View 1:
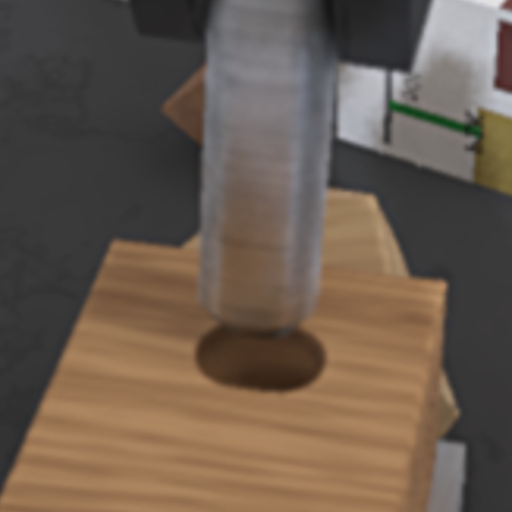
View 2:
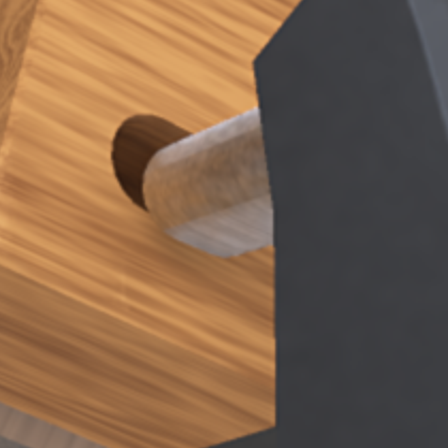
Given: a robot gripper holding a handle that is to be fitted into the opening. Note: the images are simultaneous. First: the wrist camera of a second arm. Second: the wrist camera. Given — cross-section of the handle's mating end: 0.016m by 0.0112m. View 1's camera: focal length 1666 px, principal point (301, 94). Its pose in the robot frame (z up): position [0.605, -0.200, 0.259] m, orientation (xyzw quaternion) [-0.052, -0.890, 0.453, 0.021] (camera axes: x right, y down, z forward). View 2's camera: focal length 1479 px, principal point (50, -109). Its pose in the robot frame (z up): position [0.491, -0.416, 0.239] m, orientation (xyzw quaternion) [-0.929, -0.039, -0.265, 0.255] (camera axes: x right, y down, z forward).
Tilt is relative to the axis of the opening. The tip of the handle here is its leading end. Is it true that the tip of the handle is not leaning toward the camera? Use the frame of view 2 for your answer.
Yes
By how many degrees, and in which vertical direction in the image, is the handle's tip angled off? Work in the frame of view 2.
4° up
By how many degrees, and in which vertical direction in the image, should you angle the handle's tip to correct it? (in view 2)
4° down
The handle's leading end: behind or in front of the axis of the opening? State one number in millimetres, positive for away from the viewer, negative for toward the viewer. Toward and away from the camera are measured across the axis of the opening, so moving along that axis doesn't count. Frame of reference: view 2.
-2
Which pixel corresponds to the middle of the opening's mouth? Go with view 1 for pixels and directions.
(260, 355)
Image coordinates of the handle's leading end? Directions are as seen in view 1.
(256, 322)
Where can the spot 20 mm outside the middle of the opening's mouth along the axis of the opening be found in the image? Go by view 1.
(256, 241)
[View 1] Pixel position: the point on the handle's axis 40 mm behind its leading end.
(272, 58)
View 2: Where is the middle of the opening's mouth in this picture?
(172, 172)
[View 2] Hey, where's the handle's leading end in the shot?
(185, 206)
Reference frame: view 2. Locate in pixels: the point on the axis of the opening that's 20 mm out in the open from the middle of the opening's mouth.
(276, 115)
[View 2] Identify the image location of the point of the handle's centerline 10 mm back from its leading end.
(230, 190)
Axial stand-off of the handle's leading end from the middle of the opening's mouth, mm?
2 mm
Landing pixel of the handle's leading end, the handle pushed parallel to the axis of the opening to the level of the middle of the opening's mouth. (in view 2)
(177, 210)
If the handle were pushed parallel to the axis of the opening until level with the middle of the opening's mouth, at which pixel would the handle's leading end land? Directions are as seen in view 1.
(256, 331)
